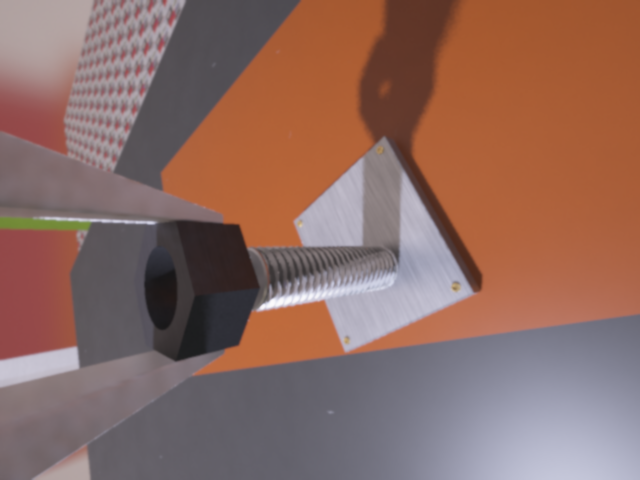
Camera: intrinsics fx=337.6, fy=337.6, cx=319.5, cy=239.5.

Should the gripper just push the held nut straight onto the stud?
Yes. It's lined up and straight, so slide it straight on.
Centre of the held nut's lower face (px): (221, 281)
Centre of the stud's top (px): (246, 279)
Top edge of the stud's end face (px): (244, 249)
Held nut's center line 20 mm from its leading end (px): (160, 287)
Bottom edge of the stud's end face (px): (249, 309)
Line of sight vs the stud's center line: 57°
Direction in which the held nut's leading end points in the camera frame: [0.69, 0.01, 0.72]
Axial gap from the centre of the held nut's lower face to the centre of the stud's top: 10.1 mm
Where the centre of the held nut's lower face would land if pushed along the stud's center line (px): (246, 279)
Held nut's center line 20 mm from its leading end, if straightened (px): (160, 287)
